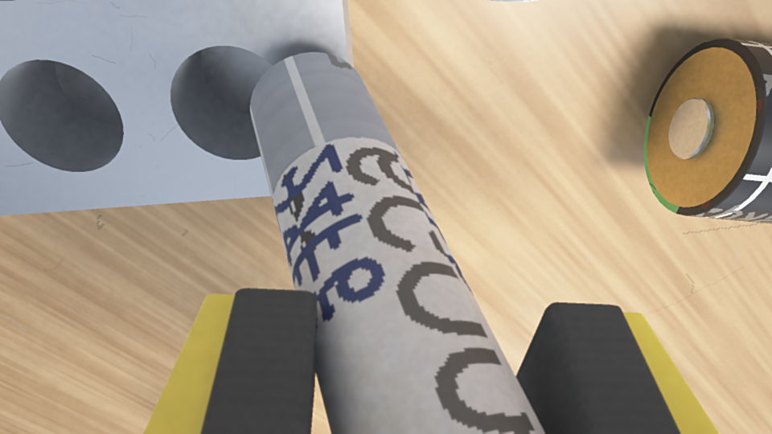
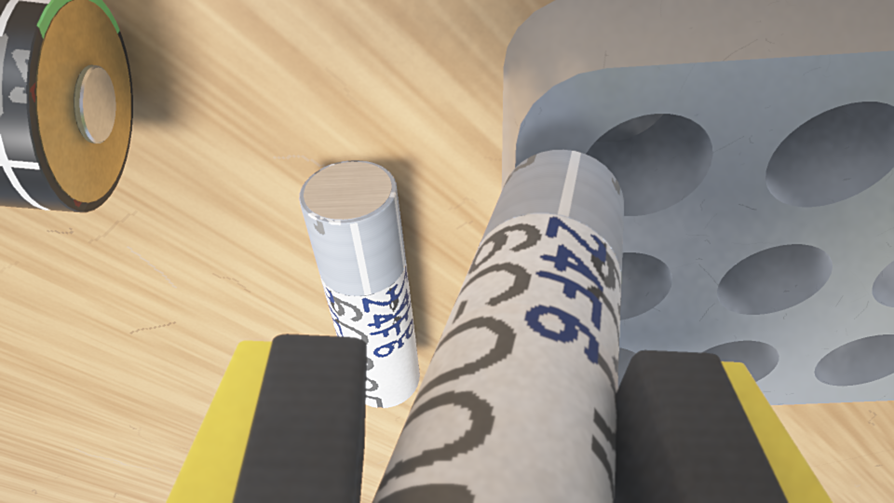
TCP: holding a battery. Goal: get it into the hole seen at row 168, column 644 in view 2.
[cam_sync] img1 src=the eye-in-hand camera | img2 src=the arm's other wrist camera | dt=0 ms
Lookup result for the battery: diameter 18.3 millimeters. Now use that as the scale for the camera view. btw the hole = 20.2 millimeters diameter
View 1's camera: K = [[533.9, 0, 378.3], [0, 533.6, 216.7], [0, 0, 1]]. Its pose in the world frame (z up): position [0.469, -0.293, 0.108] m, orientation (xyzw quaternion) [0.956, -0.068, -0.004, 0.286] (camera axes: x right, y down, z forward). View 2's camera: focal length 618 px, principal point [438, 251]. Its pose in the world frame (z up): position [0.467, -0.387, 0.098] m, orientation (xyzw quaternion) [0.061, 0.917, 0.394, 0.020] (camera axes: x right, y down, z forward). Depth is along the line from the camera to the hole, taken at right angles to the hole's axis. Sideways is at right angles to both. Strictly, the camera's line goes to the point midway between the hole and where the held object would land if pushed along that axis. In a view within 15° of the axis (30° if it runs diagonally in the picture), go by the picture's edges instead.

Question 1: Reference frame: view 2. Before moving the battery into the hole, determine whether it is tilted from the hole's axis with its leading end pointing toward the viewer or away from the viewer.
away
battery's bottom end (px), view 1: [308, 103]
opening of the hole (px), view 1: [232, 106]
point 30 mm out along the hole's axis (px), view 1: [183, 199]
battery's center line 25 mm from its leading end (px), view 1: [351, 216]
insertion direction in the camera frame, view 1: [-0.03, -0.55, 0.84]
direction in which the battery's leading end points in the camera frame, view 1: [-0.30, -0.71, 0.64]
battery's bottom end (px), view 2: [561, 205]
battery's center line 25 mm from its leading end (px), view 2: [540, 300]
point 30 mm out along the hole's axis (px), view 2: [703, 324]
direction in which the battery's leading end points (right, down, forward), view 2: [0.26, -0.51, 0.82]
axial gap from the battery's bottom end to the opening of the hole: 5.7 mm
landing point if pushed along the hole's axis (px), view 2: [555, 181]
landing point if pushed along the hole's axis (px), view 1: [311, 91]
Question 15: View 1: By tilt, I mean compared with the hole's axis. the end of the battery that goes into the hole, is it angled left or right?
left
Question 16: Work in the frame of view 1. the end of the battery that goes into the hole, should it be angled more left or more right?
right
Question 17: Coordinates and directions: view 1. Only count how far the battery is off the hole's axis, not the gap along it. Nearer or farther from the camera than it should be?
nearer
